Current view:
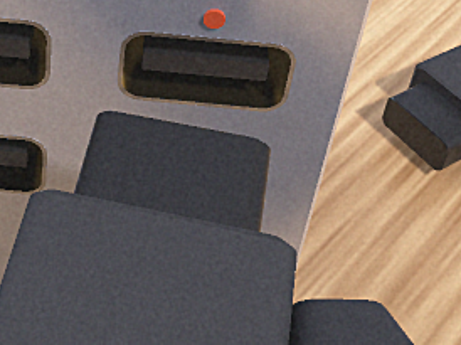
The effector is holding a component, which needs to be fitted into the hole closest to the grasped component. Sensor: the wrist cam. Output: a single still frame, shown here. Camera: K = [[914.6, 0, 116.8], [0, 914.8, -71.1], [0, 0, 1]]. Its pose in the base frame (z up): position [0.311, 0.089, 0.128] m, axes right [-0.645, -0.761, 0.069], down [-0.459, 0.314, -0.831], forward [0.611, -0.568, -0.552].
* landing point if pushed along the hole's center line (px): [181, 69]
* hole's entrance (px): [205, 72]
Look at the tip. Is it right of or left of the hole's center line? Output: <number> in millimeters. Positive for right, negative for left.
-2.2
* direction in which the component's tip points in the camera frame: [0.23, -0.68, 0.70]
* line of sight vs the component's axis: 57°
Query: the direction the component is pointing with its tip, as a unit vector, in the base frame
[0.59, -0.78, 0.19]
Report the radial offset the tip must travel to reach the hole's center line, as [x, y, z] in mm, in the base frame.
[-1.6, -1.6, -0.1]
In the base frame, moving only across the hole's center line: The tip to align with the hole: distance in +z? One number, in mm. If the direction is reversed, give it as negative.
-0.1
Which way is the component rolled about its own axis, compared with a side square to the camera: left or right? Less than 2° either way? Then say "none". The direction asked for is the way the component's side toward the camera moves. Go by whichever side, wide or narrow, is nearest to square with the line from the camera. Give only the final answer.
left
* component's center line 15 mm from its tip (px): [145, 314]
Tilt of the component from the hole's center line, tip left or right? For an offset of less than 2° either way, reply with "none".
right
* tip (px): [181, 146]
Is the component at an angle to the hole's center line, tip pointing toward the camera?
yes
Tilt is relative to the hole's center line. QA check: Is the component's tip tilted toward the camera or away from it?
The tip is tilted 10° toward the camera.
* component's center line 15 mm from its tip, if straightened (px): [180, 299]
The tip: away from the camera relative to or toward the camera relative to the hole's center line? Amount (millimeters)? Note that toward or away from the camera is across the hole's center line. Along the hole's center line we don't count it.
toward, 0.3 mm
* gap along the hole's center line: 9.8 mm
